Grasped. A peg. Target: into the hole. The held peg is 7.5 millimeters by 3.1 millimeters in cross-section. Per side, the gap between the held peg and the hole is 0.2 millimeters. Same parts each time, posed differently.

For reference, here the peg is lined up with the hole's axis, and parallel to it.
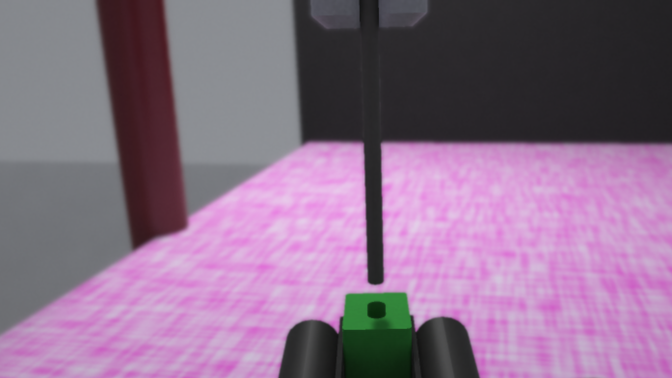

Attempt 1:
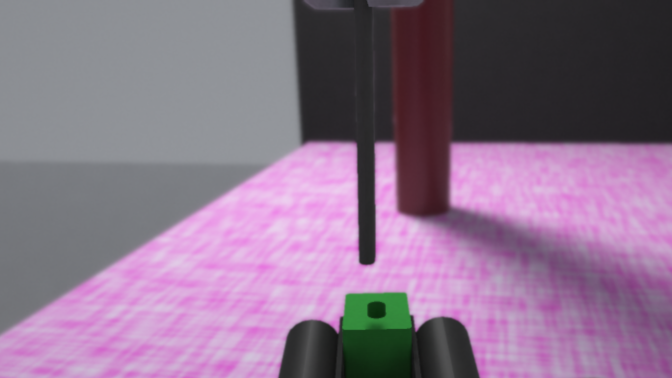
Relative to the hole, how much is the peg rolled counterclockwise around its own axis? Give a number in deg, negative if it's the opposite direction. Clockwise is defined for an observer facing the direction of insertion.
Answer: -3
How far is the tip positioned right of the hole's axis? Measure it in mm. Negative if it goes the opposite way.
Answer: -1.4
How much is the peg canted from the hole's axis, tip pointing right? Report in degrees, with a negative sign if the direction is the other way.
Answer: -1
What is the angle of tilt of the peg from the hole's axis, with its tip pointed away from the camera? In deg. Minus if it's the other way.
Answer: 0
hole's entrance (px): (376, 309)
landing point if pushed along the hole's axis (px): (368, 305)
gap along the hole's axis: 9.6 mm

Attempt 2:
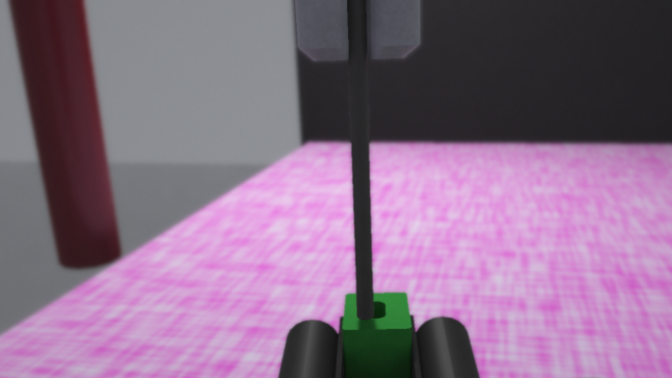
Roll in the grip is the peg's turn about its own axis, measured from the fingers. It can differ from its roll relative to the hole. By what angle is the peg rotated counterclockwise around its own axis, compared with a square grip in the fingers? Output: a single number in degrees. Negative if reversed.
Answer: -6
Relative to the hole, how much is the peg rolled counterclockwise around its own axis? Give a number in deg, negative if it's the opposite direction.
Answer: 1
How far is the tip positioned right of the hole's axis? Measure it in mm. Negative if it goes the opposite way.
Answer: -2.1
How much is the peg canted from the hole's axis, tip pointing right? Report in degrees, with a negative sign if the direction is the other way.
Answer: 0
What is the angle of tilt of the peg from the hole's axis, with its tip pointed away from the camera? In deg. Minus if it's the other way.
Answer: 0
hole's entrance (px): (376, 309)
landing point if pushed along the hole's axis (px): (365, 320)
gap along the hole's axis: 1.8 mm
